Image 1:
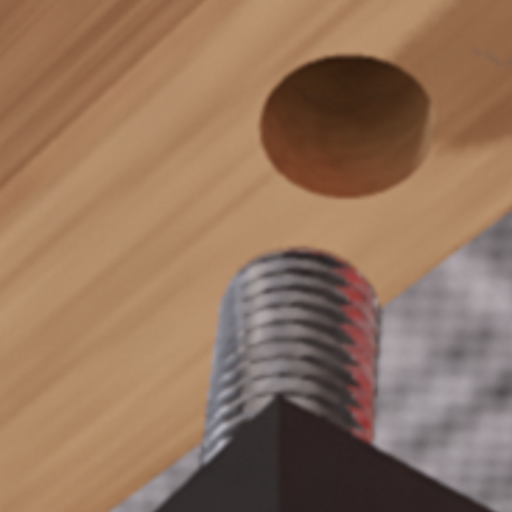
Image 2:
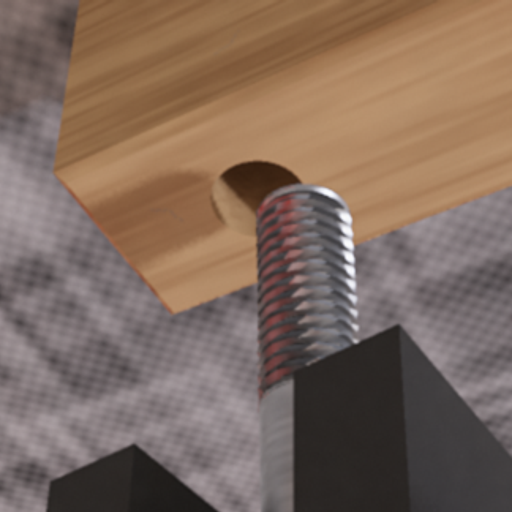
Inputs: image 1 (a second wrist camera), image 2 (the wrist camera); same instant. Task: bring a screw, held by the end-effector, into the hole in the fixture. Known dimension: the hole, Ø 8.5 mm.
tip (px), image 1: (301, 310)
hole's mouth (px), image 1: (347, 128)
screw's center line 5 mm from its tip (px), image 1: (294, 376)
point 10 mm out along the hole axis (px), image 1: (351, 273)
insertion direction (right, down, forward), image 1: [-0.01, -0.84, 0.55]
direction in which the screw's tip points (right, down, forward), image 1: [0.05, -0.77, 0.64]
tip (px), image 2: (303, 215)
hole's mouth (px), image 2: (259, 200)
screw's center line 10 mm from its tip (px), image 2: (307, 314)
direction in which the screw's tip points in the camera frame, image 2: [-0.04, -0.90, 0.43]
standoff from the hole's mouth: 6.8 mm
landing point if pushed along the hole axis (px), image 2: (303, 160)
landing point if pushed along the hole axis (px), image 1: (300, 215)
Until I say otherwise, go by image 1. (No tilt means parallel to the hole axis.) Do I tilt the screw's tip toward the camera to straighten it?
Yes.
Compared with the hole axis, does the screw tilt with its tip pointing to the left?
no
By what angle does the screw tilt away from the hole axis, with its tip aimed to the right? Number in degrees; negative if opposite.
3.5
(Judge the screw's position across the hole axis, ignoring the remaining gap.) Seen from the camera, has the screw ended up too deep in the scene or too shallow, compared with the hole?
Too deep
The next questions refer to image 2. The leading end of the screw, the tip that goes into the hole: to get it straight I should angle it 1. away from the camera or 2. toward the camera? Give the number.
1
